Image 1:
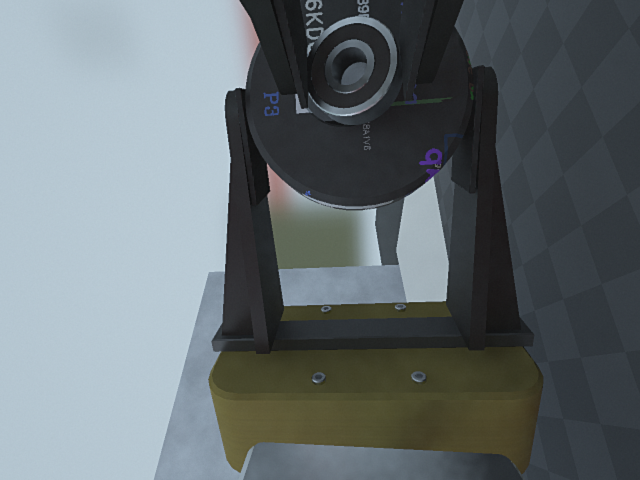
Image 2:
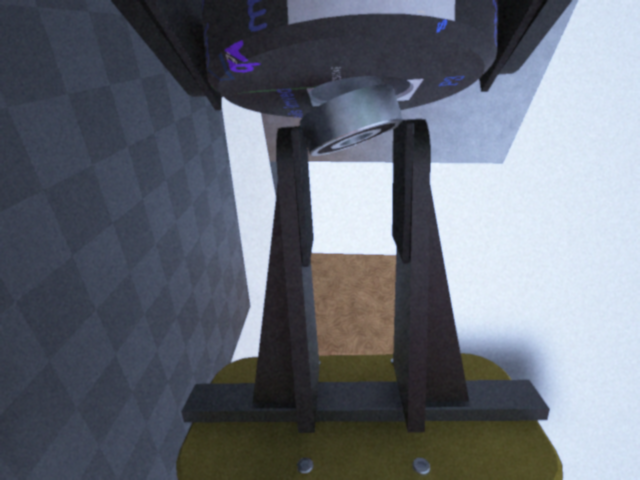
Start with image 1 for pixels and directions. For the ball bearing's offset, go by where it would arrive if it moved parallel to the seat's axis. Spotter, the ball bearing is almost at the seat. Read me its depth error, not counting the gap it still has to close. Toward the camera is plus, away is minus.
+2 mm
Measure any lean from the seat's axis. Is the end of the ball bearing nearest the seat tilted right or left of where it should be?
right
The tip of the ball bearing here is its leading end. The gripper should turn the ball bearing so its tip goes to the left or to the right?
So the tip goes to the left.
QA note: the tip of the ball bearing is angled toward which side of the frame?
Right
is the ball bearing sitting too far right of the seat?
yes
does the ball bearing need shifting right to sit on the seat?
no
